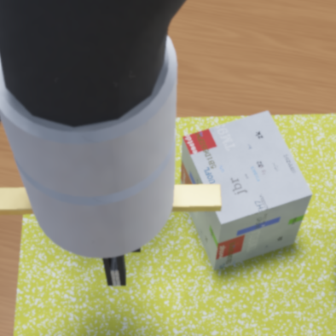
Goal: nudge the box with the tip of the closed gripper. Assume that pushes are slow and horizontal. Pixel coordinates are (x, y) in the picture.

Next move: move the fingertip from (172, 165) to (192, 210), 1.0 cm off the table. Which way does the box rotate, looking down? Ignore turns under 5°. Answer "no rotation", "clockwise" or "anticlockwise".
anticlockwise
